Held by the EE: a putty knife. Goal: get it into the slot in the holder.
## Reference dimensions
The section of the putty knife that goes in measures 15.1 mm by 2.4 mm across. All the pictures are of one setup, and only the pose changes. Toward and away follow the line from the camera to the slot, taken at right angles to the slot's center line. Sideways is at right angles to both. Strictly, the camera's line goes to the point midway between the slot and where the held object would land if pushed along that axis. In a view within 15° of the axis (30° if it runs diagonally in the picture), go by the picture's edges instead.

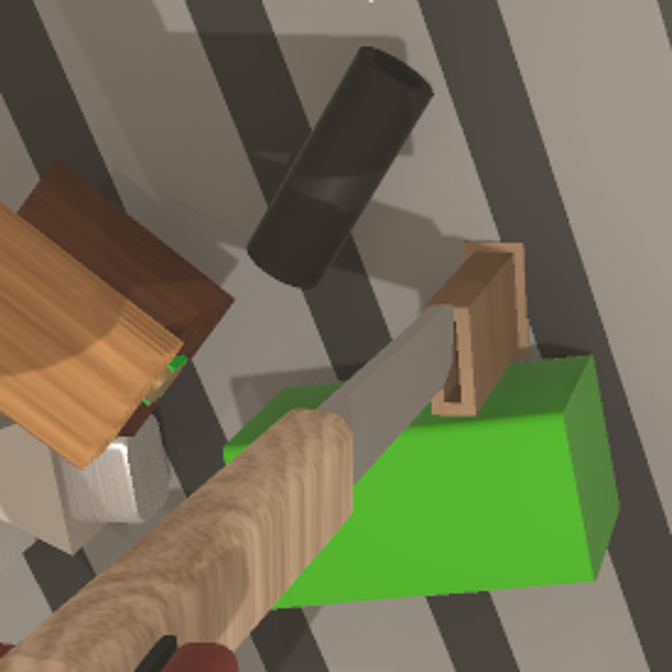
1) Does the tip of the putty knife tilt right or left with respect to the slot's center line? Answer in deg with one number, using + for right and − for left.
+1.7
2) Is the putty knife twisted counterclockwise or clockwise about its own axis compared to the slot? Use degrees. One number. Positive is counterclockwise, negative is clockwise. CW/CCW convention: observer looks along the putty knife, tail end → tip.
-5.3

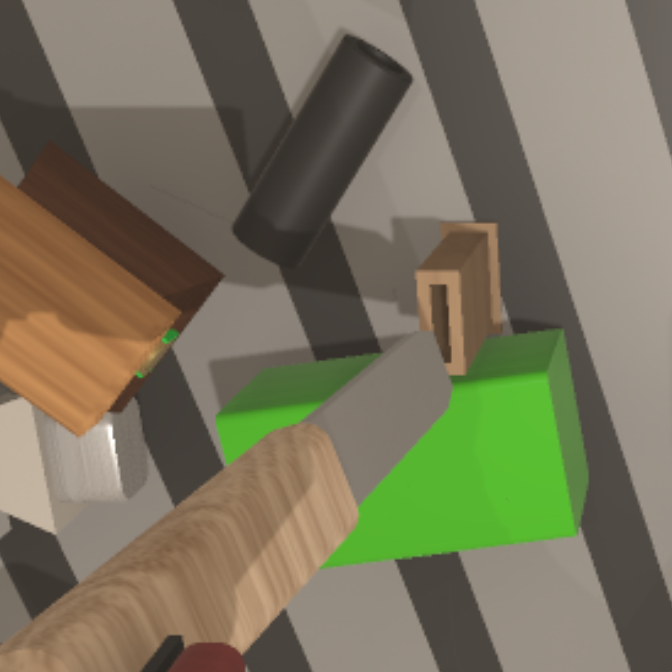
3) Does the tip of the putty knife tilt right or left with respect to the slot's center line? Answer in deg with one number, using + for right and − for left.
+5.7
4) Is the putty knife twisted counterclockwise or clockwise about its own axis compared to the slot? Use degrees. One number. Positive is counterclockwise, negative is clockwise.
+17.0

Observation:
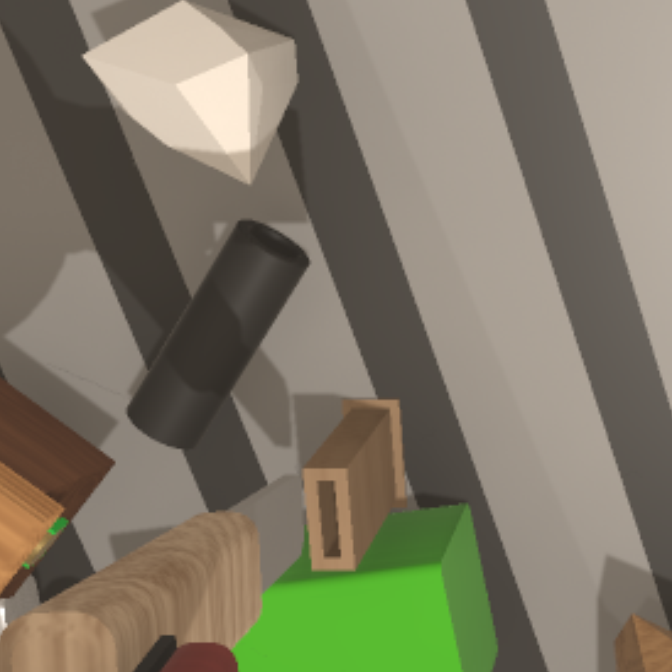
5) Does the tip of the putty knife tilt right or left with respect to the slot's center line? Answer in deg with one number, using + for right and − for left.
-6.6
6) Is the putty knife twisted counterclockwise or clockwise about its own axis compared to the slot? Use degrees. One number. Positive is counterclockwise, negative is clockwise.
0.0

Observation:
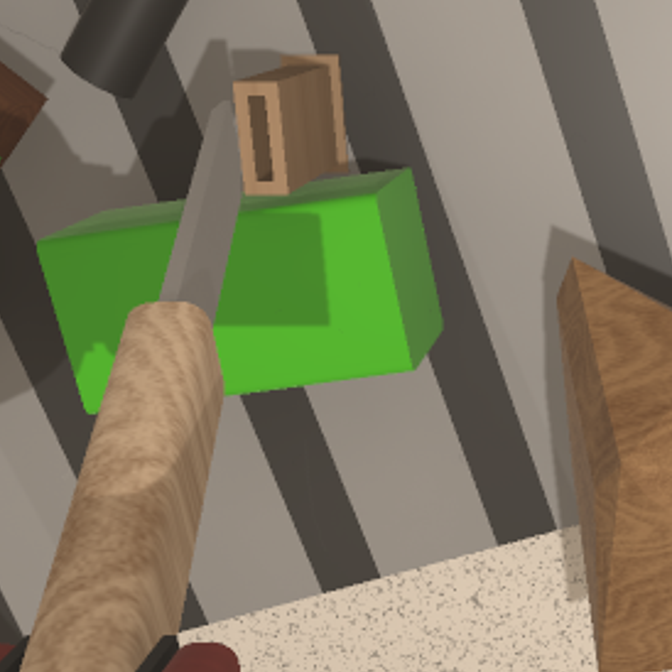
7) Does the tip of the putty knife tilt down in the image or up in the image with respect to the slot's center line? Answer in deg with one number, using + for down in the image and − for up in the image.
-20.7
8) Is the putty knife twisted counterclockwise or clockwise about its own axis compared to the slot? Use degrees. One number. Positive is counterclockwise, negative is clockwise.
-0.5

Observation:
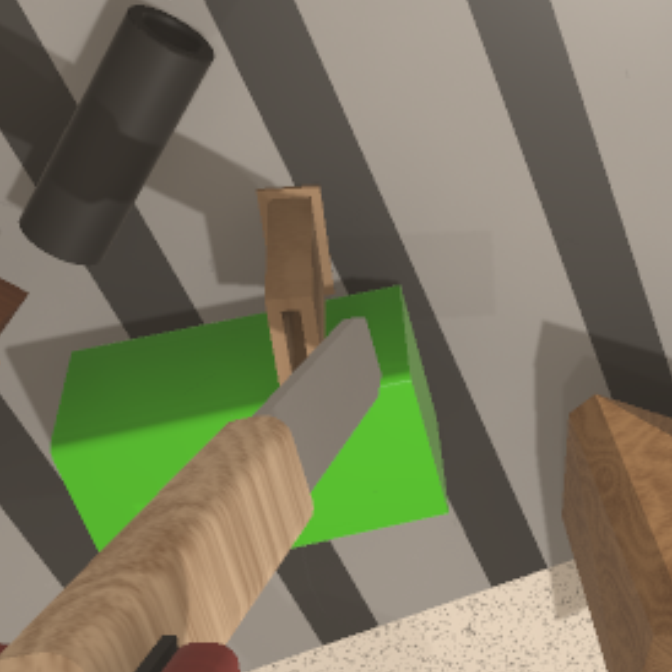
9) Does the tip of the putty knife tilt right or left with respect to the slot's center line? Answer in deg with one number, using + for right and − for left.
+14.1
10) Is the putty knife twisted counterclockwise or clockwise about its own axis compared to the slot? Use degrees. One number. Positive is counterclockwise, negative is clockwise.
+10.9

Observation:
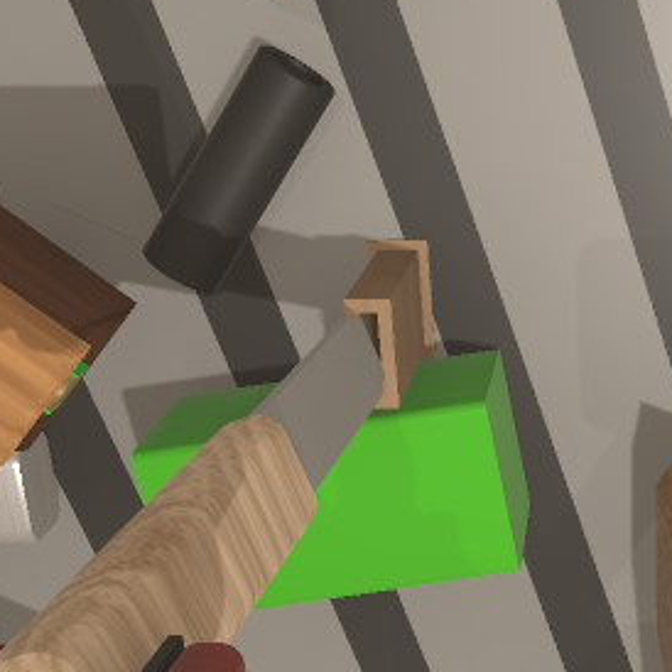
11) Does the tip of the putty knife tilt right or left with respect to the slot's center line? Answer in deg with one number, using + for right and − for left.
+3.4
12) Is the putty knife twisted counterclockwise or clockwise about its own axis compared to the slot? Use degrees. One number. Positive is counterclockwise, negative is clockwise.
+18.5

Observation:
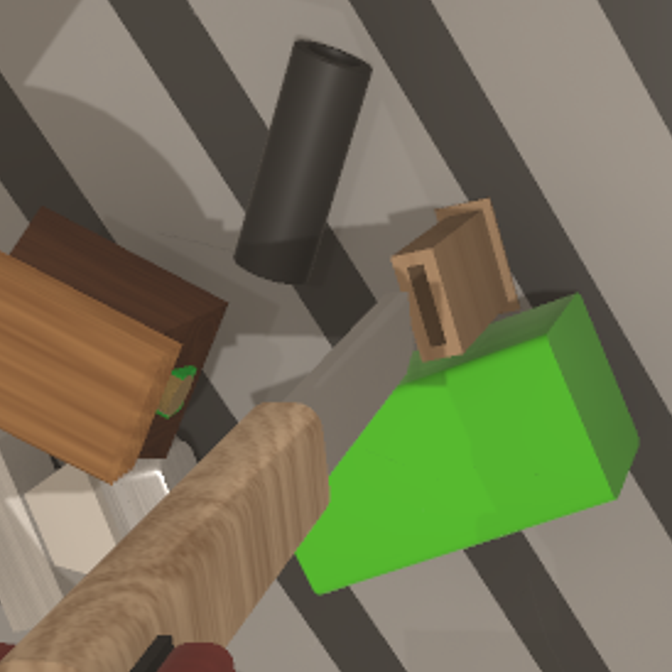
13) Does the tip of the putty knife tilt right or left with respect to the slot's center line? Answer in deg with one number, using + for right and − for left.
-2.3
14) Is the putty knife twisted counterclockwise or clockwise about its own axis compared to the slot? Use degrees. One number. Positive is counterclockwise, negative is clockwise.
-12.9

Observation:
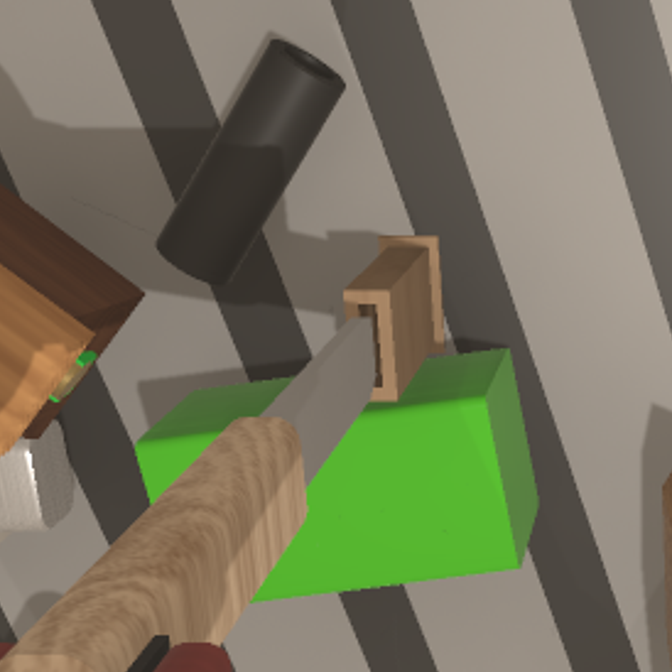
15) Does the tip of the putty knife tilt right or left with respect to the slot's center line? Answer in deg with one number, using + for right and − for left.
0.0
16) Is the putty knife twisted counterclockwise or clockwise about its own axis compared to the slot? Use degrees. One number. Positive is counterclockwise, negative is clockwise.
0.0
